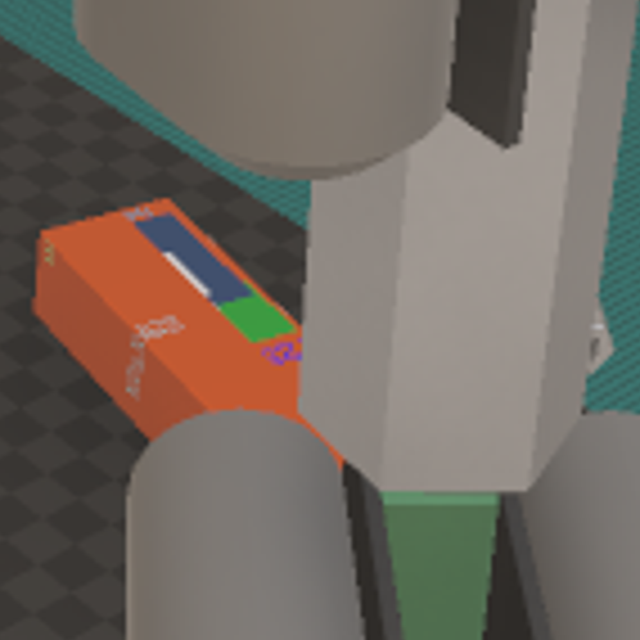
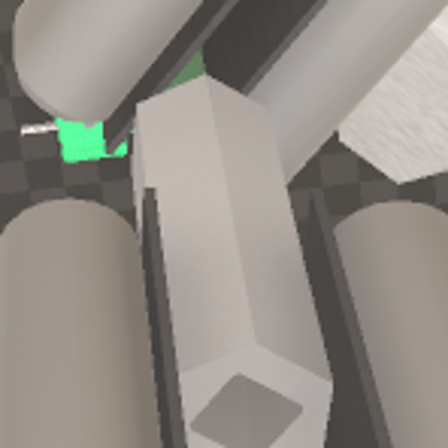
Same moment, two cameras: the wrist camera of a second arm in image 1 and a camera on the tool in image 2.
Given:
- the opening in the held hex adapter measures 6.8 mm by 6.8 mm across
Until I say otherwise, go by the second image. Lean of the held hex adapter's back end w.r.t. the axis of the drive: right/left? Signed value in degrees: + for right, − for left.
0
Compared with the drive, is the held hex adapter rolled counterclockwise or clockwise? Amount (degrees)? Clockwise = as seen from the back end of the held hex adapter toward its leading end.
0 degrees
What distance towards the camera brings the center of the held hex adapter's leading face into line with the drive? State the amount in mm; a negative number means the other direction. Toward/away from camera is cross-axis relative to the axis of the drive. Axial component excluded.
-1.9
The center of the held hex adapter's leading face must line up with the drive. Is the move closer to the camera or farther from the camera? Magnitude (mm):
1.9 mm farther
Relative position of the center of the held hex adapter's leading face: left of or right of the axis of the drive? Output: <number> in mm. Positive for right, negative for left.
2.4
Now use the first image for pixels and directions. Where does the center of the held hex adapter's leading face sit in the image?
(439, 417)
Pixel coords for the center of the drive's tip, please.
(433, 467)
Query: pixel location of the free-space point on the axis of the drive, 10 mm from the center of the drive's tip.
(448, 318)
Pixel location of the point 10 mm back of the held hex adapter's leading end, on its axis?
(454, 259)
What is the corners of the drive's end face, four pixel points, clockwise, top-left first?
(370, 431), (485, 432), (499, 505), (380, 505)
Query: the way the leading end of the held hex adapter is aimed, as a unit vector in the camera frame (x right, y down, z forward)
[0.00, 0.83, 0.55]
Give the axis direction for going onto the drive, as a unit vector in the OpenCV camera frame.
[0.00, 0.83, 0.55]
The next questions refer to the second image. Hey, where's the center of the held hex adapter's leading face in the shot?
(198, 136)
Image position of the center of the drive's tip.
(172, 124)
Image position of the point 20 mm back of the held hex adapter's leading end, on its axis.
(219, 258)
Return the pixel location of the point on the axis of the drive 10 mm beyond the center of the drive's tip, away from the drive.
(180, 179)
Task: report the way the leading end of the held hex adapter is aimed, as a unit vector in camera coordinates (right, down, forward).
[0.02, -0.48, 0.88]
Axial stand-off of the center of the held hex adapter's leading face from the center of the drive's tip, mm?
5.8 mm
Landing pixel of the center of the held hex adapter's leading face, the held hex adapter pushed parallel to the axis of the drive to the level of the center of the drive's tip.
(193, 105)
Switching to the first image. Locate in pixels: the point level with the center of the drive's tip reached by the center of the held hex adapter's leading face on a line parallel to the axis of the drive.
(430, 503)
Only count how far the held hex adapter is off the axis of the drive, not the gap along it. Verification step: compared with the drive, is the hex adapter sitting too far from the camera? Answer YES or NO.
NO
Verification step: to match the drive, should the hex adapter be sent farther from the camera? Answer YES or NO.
YES
